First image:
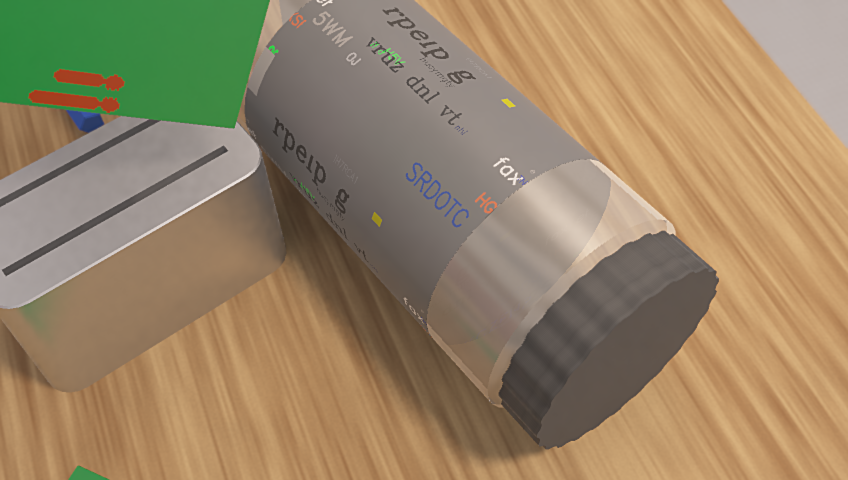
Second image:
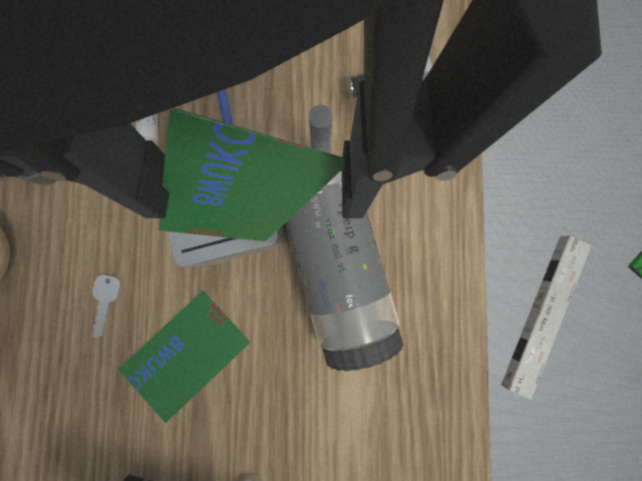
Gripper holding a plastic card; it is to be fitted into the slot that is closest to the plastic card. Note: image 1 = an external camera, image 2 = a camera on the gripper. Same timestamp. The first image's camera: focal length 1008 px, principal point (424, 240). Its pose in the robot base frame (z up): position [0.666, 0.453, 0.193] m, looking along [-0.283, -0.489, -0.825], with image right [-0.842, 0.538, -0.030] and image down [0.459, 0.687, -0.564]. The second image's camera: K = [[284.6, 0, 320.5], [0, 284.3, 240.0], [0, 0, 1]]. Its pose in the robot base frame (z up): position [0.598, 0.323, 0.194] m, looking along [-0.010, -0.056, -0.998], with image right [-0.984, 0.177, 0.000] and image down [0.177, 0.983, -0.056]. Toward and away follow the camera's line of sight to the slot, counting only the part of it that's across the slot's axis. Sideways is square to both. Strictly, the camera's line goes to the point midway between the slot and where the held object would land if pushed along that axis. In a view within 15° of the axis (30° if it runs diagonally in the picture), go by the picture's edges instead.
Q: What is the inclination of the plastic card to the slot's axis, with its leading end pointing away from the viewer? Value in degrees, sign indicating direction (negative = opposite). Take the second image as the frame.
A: 28

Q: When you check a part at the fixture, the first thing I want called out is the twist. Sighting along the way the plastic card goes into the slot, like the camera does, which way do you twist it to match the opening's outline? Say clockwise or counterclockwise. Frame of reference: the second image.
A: counterclockwise

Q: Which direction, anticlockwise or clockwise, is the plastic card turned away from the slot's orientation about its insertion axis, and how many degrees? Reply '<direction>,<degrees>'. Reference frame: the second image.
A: clockwise,15

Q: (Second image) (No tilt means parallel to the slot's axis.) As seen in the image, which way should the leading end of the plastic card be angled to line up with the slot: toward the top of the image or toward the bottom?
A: top

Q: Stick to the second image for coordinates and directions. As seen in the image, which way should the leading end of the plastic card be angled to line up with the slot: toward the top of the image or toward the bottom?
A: top

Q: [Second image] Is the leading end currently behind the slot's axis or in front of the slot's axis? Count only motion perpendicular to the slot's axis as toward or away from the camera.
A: in front

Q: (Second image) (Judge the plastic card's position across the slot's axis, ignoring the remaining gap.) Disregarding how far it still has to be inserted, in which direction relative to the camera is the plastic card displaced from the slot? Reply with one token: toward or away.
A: toward
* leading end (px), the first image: (106, 113)
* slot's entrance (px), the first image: (119, 208)
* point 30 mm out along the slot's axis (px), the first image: (76, 118)
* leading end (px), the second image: (216, 235)
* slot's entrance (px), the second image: (223, 240)
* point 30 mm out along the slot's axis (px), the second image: (204, 237)
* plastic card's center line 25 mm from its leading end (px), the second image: (227, 218)
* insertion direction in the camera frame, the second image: [0.00, 0.06, 1.00]
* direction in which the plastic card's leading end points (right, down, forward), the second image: [-0.49, 0.32, 0.81]
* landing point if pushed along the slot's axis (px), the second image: (232, 239)
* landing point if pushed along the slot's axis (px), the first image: (142, 196)

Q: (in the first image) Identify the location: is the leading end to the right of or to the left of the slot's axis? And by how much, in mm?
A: 5.7 mm right

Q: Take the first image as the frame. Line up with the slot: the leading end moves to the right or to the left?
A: left

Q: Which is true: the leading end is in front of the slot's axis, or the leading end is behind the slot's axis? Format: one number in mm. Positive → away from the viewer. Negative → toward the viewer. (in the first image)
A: 0.4
